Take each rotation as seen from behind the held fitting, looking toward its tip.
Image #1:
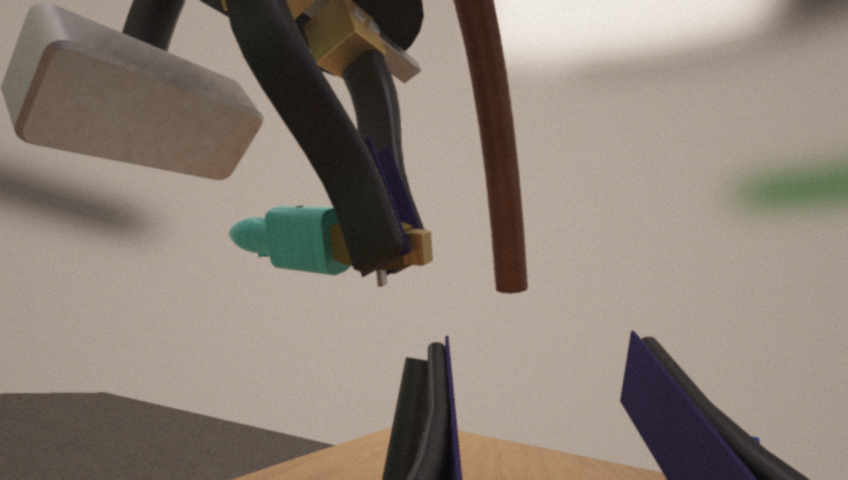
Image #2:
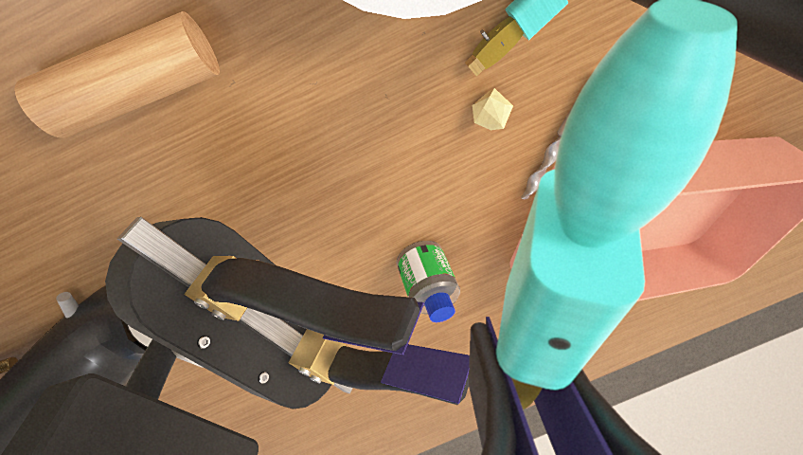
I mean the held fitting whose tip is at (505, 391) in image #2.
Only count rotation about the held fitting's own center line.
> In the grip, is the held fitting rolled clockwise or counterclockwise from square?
clockwise

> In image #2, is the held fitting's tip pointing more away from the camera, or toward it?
away
